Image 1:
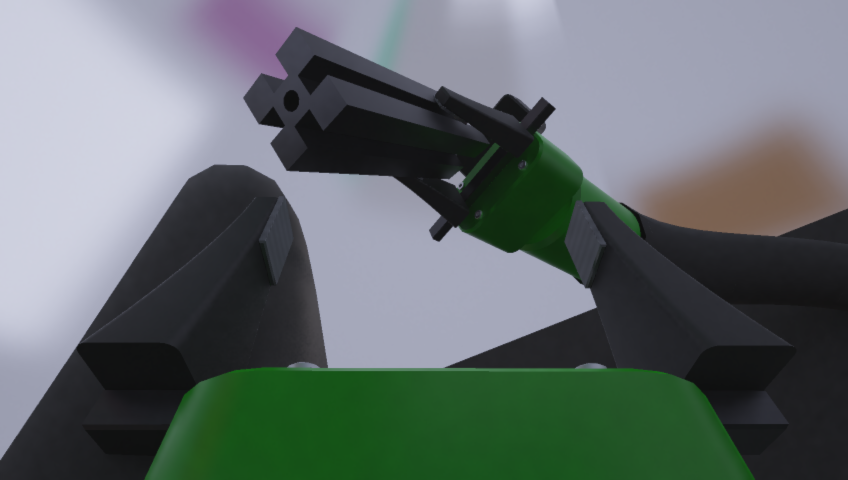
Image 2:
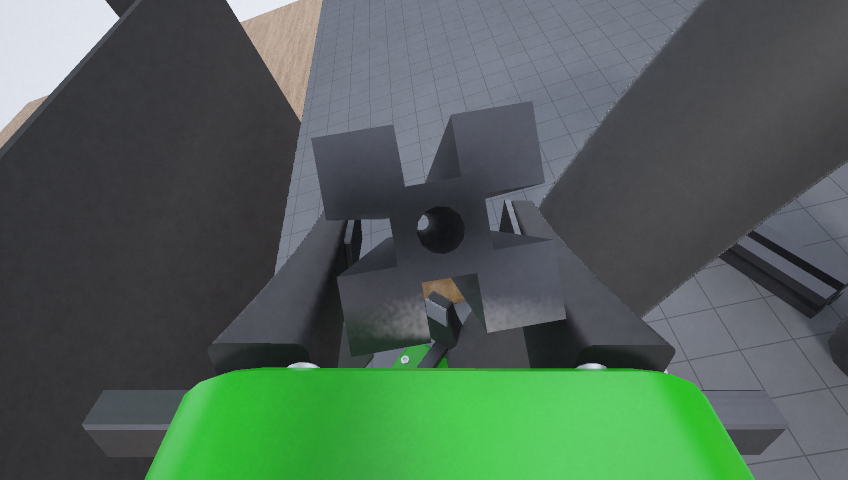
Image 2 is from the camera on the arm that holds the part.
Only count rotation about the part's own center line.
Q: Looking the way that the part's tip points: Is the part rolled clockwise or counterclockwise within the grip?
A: Counterclockwise

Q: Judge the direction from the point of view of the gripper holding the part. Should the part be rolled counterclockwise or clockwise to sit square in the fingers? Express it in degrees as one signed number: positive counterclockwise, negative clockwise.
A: -10.5

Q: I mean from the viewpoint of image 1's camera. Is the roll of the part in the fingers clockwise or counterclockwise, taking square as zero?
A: Clockwise
